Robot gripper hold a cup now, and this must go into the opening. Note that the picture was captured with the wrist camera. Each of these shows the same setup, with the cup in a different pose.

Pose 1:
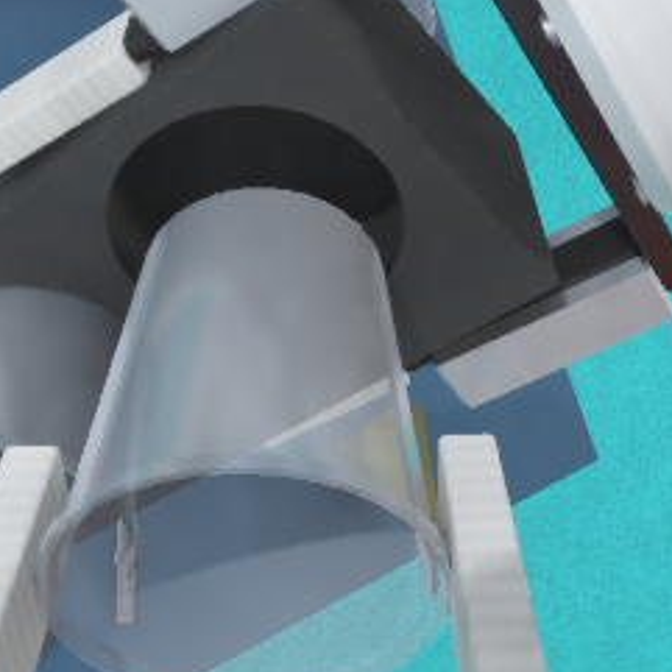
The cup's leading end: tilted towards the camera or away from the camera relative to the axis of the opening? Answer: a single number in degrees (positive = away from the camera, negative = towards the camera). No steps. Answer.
1.7
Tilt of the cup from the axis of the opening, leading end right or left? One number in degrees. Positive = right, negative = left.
-0.2

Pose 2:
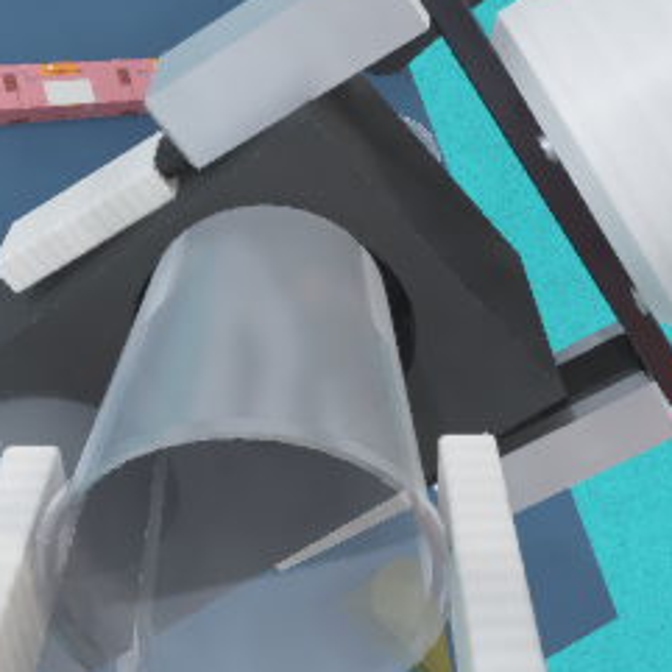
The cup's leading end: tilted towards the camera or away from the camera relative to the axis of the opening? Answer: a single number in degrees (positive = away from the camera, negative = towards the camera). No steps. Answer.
0.0
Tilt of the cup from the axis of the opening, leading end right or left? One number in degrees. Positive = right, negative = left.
0.0
